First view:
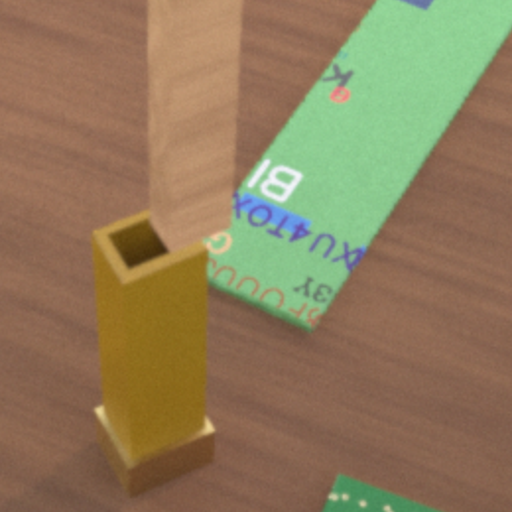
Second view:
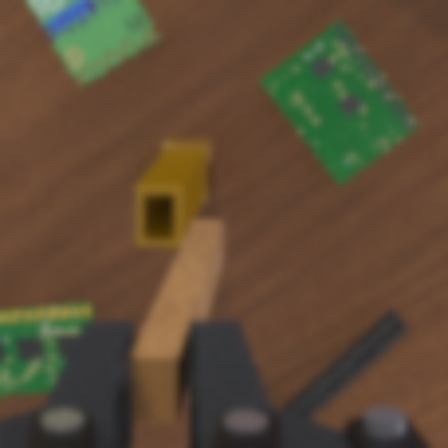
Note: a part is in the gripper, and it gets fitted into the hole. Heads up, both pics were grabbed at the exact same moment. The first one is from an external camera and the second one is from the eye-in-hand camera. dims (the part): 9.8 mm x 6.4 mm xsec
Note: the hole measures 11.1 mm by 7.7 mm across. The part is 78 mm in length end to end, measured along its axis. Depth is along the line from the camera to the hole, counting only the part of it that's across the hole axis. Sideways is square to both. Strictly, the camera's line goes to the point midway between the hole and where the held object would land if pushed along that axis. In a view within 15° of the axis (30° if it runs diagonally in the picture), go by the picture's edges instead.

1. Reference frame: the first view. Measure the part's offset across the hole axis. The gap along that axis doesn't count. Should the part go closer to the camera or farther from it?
Farther
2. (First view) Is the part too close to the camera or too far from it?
Too close
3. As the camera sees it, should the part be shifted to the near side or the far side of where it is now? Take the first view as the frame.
the far side
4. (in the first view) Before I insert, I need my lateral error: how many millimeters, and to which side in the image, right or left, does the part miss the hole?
6.2 mm, right
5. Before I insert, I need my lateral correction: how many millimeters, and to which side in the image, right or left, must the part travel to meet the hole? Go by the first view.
6.2 mm, left
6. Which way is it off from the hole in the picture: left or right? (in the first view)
Right
